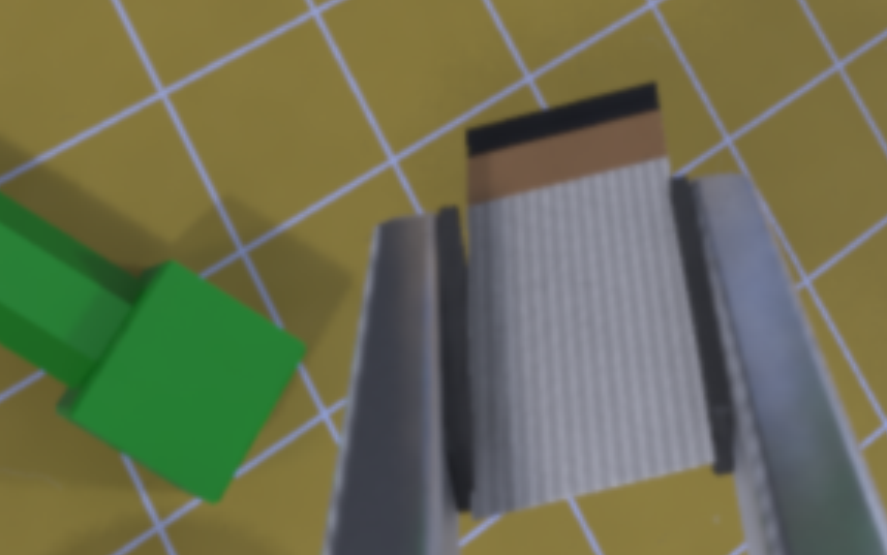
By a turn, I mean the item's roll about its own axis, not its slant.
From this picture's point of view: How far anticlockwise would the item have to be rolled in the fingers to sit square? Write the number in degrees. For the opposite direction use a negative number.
-11
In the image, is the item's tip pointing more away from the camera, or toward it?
away
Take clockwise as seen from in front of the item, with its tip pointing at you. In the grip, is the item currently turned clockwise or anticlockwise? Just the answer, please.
clockwise
